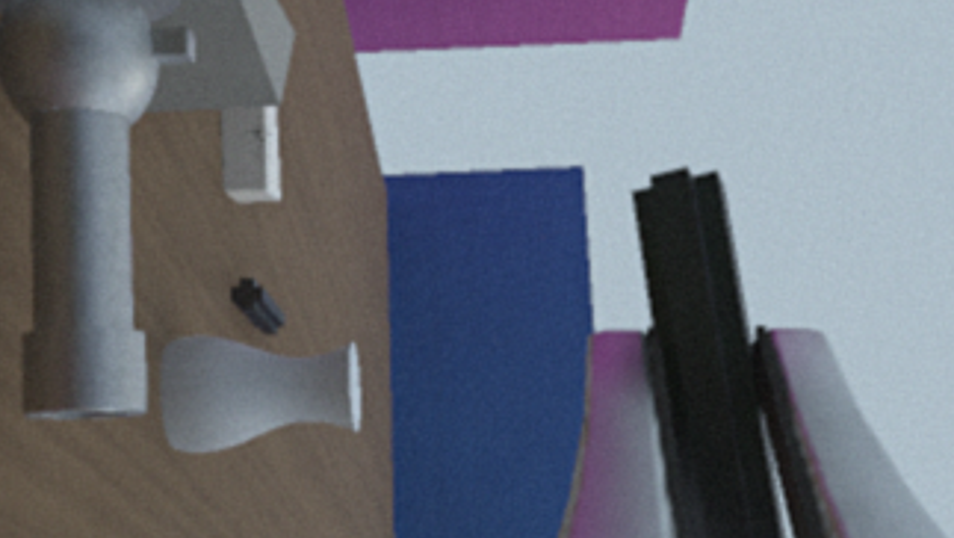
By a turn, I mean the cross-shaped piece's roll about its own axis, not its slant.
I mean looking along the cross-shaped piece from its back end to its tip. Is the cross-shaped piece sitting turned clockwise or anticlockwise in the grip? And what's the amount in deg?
18° anticlockwise
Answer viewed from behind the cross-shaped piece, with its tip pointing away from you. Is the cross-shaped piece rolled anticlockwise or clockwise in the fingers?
anticlockwise
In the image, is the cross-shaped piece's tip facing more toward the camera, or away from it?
away
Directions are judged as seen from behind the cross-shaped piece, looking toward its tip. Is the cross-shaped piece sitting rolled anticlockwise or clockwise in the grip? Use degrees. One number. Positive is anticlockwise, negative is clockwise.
18
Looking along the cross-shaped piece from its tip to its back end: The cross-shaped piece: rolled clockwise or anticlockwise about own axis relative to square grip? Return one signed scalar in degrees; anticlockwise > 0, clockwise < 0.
-18
